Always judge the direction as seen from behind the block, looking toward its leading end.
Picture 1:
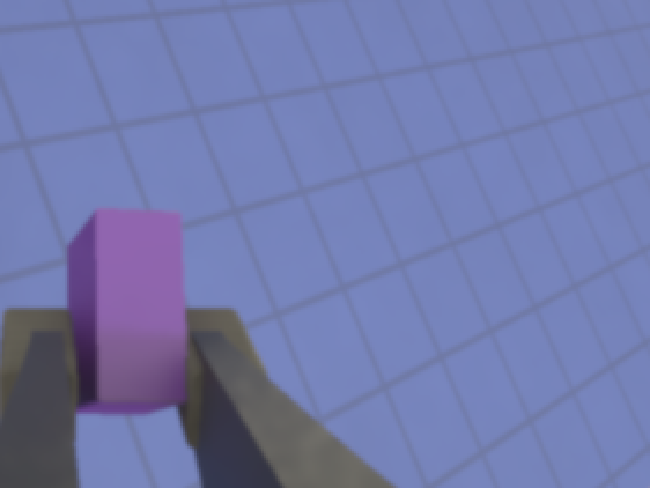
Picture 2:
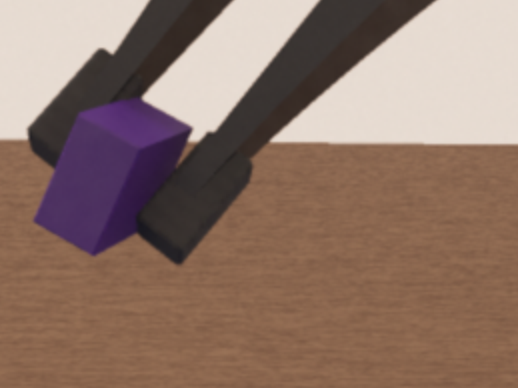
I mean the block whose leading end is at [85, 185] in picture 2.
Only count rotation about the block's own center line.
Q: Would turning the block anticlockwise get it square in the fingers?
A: yes
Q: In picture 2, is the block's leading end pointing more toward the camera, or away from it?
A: toward
